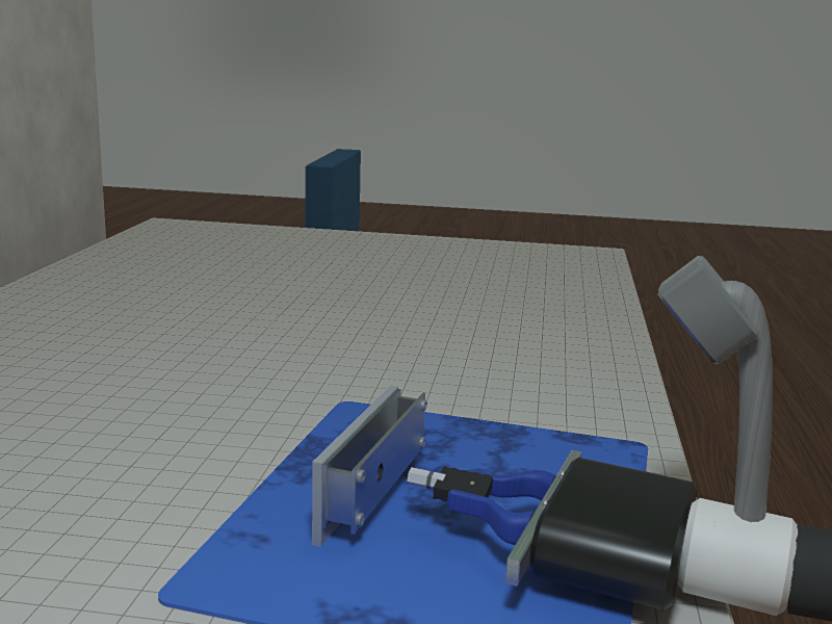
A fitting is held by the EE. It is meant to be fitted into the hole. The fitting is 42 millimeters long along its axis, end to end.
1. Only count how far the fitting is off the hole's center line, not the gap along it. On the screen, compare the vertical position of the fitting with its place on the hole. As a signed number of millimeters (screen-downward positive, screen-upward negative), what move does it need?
+1.2 mm
